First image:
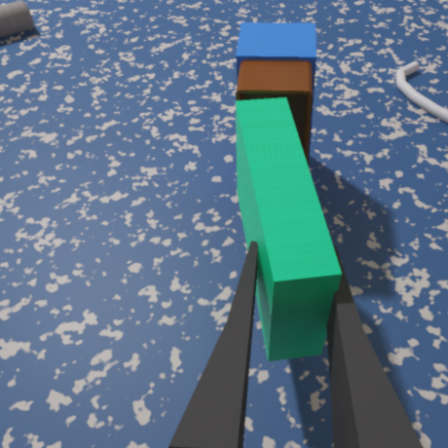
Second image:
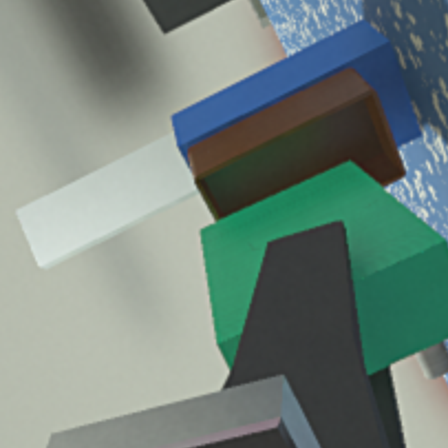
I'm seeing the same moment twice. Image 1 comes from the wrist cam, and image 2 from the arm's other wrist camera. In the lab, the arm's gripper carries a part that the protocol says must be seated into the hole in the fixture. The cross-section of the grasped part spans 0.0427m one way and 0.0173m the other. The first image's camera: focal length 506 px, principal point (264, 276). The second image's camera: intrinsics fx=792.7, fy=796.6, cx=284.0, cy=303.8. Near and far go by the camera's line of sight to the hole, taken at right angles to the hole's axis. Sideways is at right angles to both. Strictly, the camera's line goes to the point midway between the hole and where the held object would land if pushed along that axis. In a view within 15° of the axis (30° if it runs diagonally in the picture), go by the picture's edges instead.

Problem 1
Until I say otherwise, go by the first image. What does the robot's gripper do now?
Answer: Swing the part's rear end 12° left, pivoting on its tip. Roll it 2° counterclockwise, as seen from its rear end. Move the part 5.5 mm right and 8.7 mm away from the camera. Then push it straight in.
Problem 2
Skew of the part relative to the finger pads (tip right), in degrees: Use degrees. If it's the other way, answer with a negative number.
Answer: -12
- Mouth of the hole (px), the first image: (273, 151)
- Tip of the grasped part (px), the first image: (259, 149)
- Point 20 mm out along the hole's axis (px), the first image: (271, 184)
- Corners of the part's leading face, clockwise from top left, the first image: (235, 101), (286, 97), (279, 190), (237, 193)
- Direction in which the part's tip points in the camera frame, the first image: [-0.16, -0.79, 0.59]
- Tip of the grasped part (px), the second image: (287, 224)
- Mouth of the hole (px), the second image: (302, 177)
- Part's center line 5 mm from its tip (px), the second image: (290, 229)
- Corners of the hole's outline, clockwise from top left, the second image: (198, 180), (372, 94), (402, 174), (238, 253)
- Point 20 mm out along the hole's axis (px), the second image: (319, 208)
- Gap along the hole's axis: 11.2 mm
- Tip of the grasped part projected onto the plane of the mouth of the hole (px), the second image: (279, 206)
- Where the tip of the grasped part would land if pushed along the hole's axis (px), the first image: (261, 131)
